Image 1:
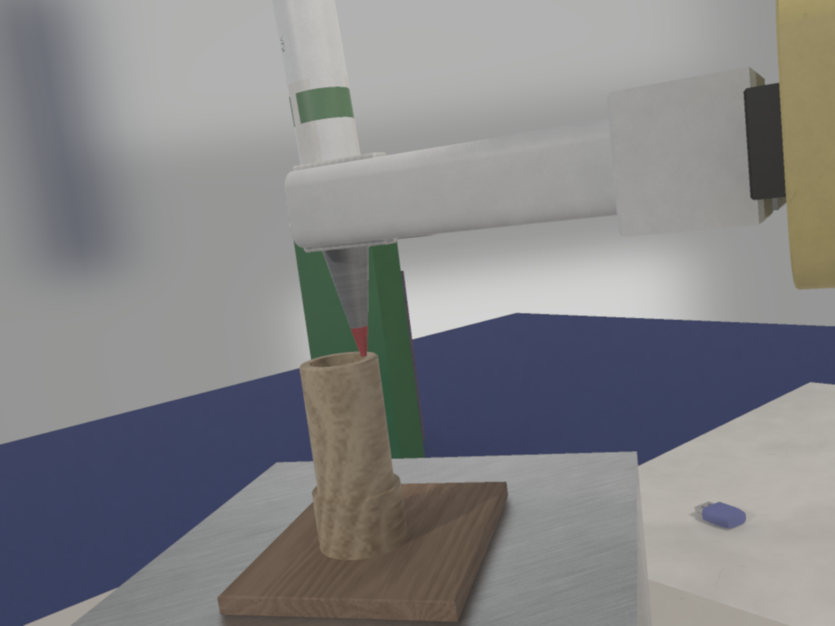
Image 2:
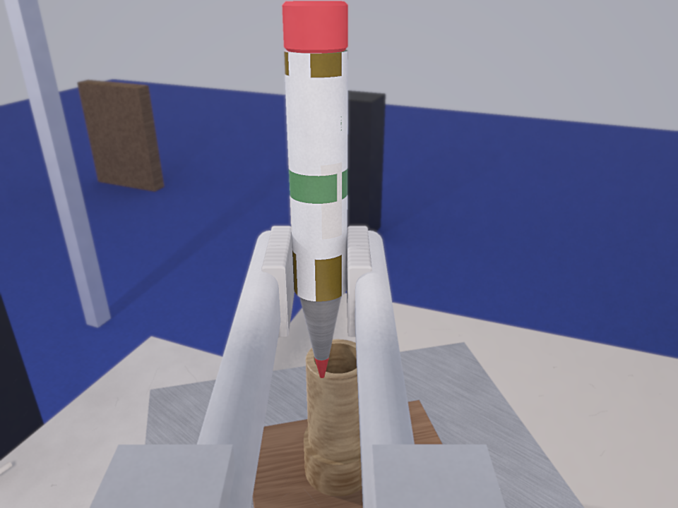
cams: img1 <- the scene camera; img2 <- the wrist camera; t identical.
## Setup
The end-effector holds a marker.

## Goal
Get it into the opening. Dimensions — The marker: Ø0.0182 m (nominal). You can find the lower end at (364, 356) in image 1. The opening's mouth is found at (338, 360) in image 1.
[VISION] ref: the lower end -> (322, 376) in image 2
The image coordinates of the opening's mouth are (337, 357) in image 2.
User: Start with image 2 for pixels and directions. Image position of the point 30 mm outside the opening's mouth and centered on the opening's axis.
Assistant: (337, 293)

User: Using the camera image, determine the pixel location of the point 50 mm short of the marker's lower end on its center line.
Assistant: (319, 255)

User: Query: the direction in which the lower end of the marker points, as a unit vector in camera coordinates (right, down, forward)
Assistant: [0.00, 0.90, 0.43]

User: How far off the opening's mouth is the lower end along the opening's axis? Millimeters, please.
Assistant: 2.4 mm

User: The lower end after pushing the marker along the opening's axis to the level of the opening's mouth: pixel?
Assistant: (322, 381)

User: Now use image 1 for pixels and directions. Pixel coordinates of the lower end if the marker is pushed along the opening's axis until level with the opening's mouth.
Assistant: (365, 363)

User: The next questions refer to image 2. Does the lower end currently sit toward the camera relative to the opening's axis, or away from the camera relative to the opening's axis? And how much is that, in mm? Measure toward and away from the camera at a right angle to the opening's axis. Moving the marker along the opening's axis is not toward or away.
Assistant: toward, 14.1 mm

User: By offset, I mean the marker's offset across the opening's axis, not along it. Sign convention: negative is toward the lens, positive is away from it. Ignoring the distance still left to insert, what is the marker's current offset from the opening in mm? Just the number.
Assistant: -14.1

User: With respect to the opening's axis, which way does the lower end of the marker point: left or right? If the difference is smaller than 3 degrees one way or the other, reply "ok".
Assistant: ok

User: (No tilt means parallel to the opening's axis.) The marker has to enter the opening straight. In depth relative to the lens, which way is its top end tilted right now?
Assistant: Away from the lens

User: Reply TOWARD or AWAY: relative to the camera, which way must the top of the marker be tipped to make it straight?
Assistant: TOWARD
